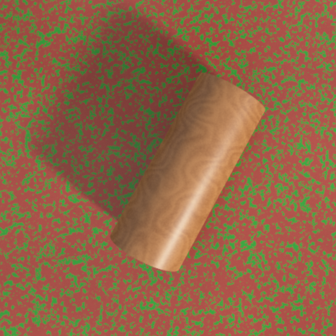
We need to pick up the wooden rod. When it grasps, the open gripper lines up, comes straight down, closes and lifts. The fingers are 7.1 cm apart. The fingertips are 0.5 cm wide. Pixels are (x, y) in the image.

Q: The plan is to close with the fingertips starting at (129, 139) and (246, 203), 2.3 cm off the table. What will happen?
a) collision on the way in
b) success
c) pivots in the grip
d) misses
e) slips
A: b
